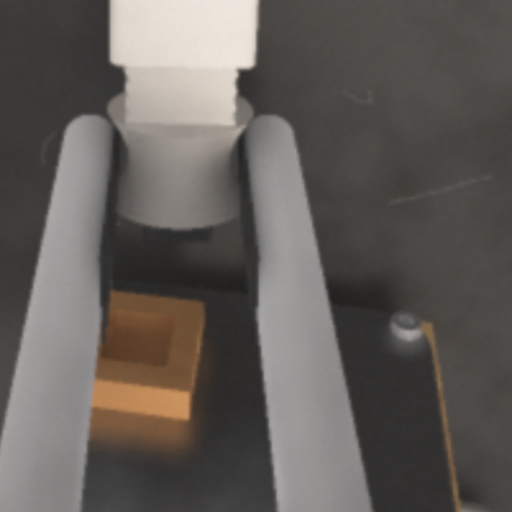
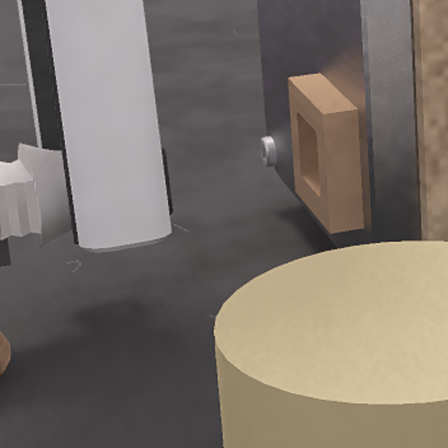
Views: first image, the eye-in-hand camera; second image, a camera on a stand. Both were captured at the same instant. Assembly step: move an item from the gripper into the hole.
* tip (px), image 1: (177, 221)
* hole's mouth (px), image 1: (138, 337)
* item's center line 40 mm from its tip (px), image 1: (182, 42)
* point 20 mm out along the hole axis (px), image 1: (140, 257)
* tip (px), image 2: (162, 175)
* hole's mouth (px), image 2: (308, 154)
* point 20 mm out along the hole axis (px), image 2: (209, 169)
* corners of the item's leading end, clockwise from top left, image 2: (152, 138), (165, 149), (173, 213), (160, 199)
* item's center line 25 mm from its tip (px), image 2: (33, 195)
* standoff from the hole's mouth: 27.7 mm
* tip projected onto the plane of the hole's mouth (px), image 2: (299, 154)
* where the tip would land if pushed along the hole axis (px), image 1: (174, 332)

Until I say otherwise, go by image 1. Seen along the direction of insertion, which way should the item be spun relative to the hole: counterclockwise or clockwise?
It should be spun clockwise.

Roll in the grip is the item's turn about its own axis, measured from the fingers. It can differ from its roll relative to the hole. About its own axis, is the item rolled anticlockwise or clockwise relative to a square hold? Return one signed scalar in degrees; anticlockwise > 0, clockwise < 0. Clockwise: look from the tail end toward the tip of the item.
0.0

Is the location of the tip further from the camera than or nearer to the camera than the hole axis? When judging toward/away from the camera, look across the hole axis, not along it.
further

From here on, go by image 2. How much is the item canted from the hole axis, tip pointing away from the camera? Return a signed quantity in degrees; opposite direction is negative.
0.0
